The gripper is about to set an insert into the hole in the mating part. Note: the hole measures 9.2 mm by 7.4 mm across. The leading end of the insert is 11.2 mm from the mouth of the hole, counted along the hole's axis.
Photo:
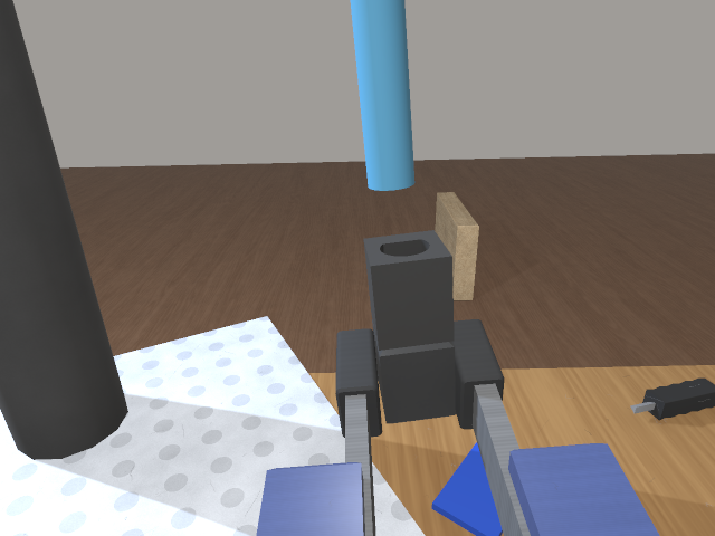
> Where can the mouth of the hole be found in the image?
(404, 246)

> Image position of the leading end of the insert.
(391, 184)

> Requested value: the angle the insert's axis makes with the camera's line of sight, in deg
76.4°

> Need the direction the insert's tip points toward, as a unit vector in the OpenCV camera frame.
[0.10, 0.91, 0.40]

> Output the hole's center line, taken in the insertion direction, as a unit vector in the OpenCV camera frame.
[0.10, 0.91, 0.40]

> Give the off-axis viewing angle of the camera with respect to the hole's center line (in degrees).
68.8°

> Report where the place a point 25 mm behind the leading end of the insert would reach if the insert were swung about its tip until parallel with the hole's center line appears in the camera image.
(379, 29)

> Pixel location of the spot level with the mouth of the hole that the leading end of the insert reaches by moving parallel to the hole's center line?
(395, 242)

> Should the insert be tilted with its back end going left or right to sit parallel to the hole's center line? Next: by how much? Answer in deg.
0.0°

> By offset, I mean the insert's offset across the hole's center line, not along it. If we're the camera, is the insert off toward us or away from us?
away from us

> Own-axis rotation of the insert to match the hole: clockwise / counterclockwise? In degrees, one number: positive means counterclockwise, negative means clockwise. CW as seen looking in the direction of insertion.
-3.0

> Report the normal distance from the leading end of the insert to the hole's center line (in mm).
3 mm
